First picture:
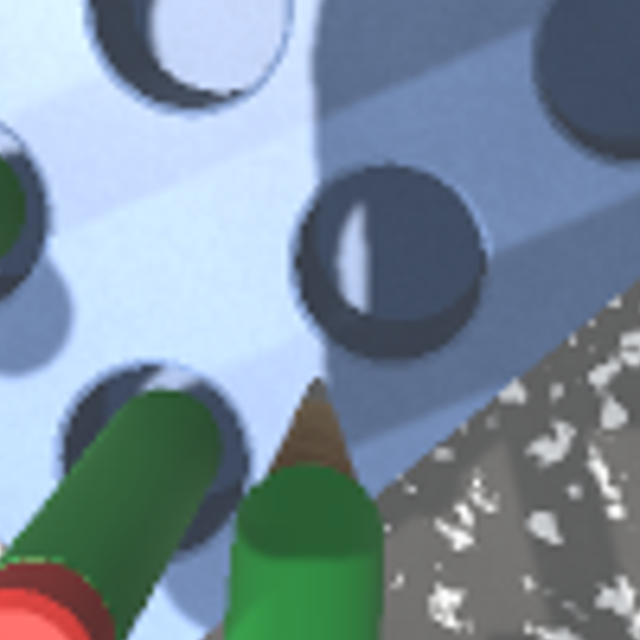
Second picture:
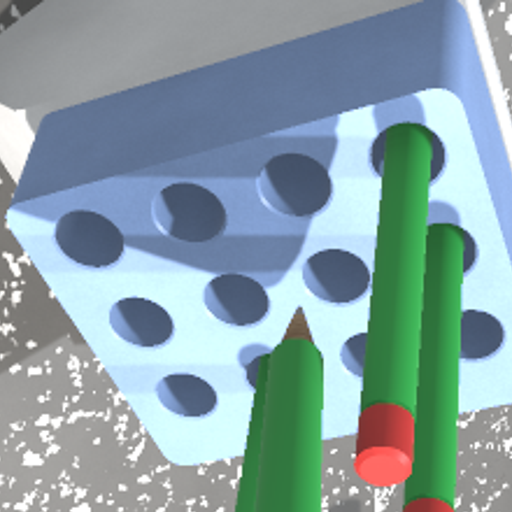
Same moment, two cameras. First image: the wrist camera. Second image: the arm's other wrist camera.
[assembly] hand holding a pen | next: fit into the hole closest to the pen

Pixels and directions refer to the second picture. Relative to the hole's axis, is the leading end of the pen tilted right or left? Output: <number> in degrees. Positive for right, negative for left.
-2
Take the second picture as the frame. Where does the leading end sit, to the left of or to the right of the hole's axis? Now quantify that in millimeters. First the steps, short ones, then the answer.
Leading end at (299, 307), hole at (295, 187)
Gap along the axis ≈ 41.0 mm
Pushed straight in, it lands at (318, 176)
Its miss has a component of 21.7 px right
Scale that way ≈ 4.76 px/mm
Offset = 21.7 / 4.76 = 4.6 mm
Final answer: Right, 4.6 mm
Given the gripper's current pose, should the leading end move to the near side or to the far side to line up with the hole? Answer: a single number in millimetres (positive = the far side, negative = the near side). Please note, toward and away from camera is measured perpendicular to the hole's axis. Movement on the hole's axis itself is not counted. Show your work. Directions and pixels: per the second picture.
Leading end at (299, 307), hole at (295, 187)
Gap along the axis ≈ 41.0 mm
Pushed straight in, it lands at (318, 176)
Its miss has a component of 15.0 px to the near side
Scale that way ≈ 4.05 px/mm
Offset = 15.0 / 4.05 = 3.7 mm
Final answer: 3.7
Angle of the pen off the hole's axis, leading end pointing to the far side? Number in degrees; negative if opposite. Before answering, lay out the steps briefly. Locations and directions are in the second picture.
Leading end at (299, 307)
50 mm back along its center line: (291, 440)
If it were straight, that would be at (270, 507)
The difference has a component of 59.2 px to the near side
At about 4.04 px/mm, that's 59.2 / 4.04 = 14.7 mm
Its rear end leans asin(14.7 / 50) = 17° that way, so its leading end points to the far side
Final answer: 17
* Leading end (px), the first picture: (317, 383)
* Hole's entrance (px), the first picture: (390, 265)
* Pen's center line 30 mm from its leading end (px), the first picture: (305, 584)
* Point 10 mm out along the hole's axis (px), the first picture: (386, 276)
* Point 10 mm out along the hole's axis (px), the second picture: (290, 217)
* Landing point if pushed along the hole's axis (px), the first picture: (343, 321)
